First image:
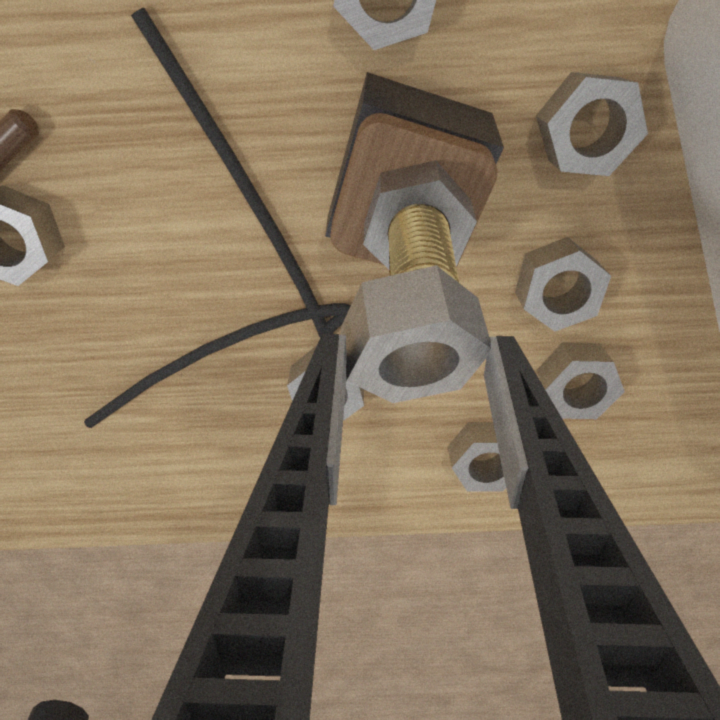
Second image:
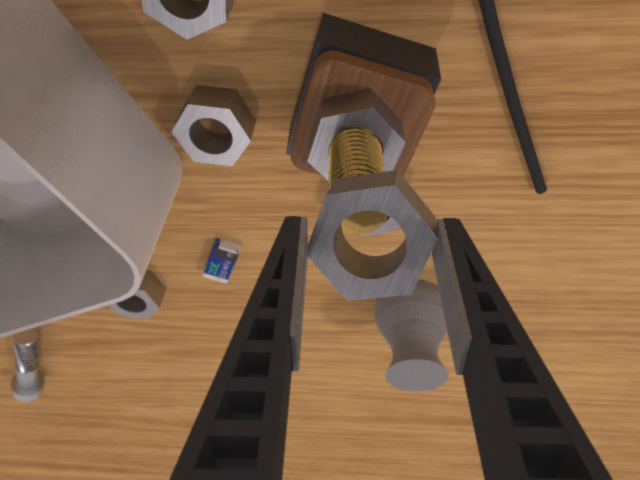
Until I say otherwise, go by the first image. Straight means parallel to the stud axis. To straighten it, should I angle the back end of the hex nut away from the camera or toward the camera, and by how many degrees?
Toward the camera, 18 degrees
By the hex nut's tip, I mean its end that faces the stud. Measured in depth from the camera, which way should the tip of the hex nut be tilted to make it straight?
Away from the camera
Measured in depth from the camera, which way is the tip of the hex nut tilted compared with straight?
Toward the camera
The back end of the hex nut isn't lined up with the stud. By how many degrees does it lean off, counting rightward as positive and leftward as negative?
+6°
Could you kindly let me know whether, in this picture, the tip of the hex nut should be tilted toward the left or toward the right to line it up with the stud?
The tip should be tilted toward the right.
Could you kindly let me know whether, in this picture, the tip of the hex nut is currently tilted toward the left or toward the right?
The tip is tilted toward the left.
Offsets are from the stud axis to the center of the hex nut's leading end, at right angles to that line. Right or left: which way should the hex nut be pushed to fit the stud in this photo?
It should be pushed to the right.
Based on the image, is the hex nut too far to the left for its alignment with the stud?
Yes
